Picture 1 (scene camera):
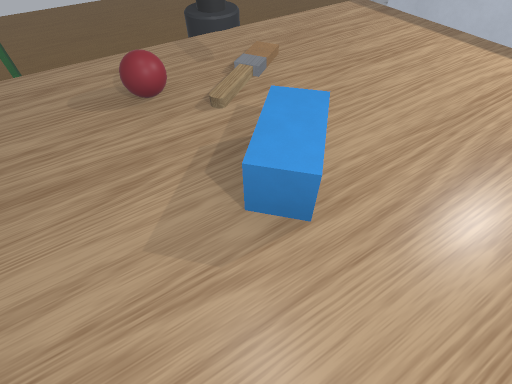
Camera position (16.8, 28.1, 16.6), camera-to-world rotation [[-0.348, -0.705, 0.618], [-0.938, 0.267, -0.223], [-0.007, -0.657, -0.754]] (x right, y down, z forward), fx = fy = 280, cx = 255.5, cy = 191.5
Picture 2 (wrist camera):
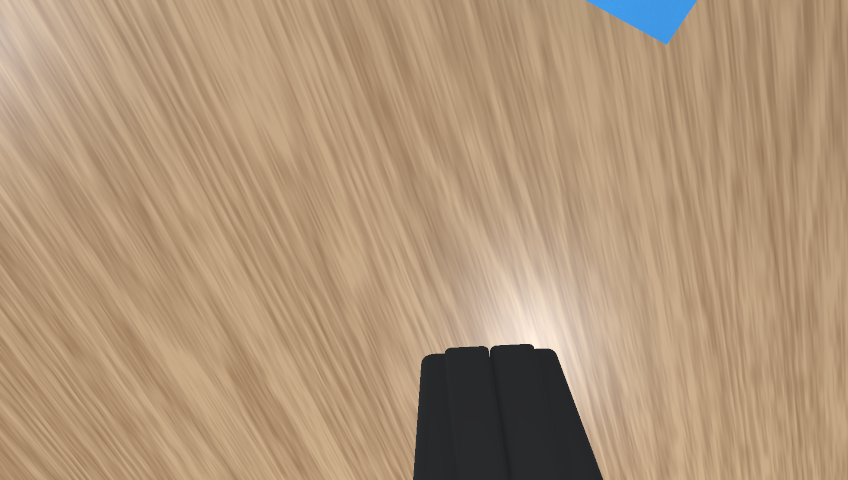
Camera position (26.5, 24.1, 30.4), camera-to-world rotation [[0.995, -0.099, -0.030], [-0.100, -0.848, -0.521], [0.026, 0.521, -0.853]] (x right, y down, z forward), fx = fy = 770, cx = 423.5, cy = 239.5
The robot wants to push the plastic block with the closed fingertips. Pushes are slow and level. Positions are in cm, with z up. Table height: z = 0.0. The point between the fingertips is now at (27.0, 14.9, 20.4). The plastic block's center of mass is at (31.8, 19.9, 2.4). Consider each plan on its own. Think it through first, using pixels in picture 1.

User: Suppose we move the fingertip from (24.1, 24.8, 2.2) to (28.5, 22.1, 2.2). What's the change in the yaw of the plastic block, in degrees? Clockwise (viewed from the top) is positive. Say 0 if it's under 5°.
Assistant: Center of mass: (289, 148)
Path: (267, 251) to (280, 185)
Looking along the push, its line passes 0.1 cm left of the center of mass.
That leaves almost no lever to turn it.
Answer: 0

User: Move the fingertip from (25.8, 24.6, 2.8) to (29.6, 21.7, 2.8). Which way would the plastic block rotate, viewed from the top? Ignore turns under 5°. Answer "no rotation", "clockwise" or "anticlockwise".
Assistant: Center of mass: (289, 148)
Path: (260, 223) to (280, 168)
The line of the push goes through the center of mass.
That leaves almost no lever to turn it.
Answer: no rotation
